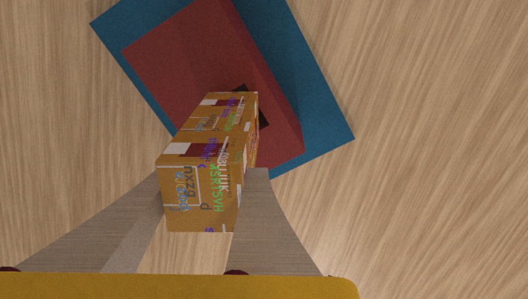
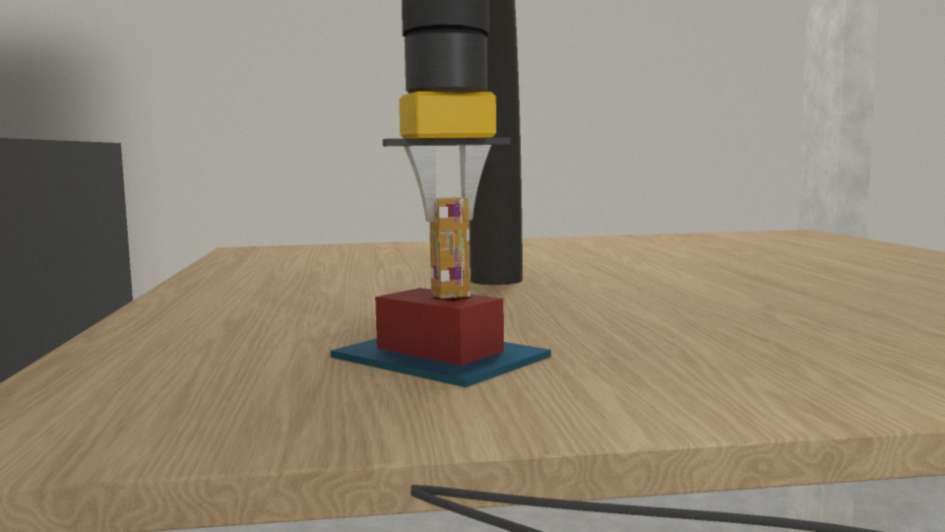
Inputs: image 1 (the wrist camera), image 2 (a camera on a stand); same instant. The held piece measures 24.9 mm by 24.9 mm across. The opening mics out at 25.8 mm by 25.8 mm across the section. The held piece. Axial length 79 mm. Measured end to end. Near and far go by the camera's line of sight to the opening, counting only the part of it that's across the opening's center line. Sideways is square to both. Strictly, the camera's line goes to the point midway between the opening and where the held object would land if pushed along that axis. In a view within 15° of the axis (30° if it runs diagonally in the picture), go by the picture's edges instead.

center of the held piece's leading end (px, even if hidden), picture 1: (234, 115)
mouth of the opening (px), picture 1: (236, 116)
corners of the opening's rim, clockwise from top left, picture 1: (202, 107), (244, 83), (269, 125), (229, 146)
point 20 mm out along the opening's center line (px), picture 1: (231, 129)
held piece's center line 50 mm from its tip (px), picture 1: (218, 157)
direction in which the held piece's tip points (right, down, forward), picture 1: [0.04, -0.42, 0.91]
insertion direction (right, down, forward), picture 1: [0.04, -0.42, 0.91]
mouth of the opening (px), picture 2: (451, 297)
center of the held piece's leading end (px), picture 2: (450, 295)
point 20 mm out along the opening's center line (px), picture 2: (451, 273)
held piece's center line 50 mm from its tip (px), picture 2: (449, 234)
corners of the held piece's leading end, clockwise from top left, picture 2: (431, 293), (458, 291), (469, 296), (441, 298)
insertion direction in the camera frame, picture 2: [0.02, 0.99, 0.14]
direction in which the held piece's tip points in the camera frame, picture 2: [0.02, 0.99, 0.14]
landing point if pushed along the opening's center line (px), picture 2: (450, 297)
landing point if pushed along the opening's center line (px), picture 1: (235, 113)
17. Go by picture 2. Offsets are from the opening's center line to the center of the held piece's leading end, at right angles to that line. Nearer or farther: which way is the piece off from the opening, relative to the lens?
Farther
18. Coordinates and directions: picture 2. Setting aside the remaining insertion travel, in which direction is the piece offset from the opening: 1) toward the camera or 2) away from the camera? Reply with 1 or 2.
2
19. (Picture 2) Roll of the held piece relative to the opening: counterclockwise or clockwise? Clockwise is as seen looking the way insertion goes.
clockwise
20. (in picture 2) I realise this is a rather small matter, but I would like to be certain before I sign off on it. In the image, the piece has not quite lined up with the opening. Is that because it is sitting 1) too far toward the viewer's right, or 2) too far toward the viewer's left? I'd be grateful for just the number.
2
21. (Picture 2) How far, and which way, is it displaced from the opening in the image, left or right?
1.1 mm left
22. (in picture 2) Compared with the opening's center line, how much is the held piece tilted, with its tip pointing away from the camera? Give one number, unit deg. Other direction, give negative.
0
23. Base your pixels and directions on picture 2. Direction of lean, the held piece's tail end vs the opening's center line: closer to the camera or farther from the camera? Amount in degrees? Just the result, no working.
0 degrees
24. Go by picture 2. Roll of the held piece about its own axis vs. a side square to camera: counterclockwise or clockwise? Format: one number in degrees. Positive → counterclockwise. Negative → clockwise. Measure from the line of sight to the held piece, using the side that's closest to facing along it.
+20
